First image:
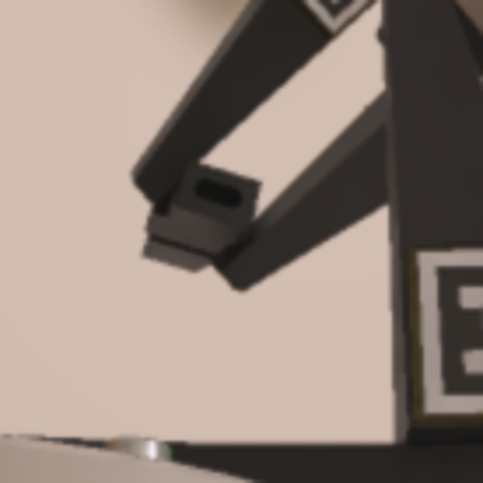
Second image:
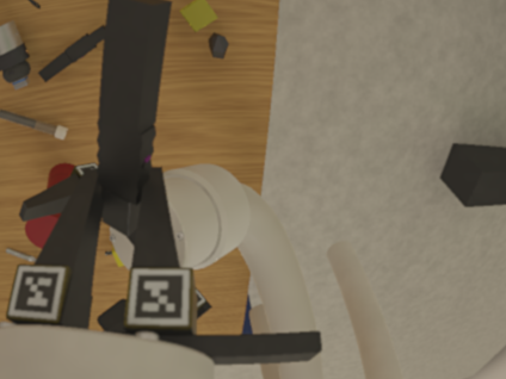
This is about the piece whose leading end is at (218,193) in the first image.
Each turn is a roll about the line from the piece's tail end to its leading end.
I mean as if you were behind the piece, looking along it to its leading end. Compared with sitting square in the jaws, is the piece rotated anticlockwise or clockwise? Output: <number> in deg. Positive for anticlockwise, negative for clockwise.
-28
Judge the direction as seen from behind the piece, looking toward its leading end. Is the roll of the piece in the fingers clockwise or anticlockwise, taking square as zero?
clockwise
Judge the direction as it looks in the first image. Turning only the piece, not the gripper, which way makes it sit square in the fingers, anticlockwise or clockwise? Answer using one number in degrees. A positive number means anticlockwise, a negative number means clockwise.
-28
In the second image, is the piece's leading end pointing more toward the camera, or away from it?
away
